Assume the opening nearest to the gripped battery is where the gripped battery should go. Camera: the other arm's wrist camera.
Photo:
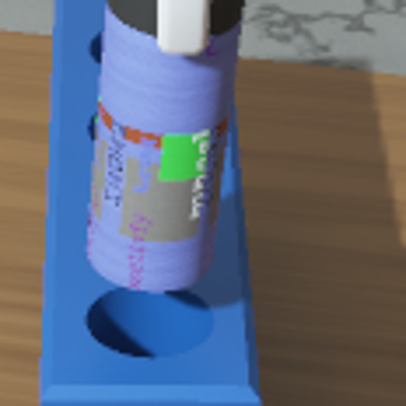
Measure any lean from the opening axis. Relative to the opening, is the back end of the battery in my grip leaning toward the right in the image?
Yes

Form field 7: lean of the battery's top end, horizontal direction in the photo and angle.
Right, 4°

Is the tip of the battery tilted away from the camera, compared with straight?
Yes

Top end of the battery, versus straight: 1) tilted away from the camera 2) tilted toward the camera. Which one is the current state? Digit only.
2
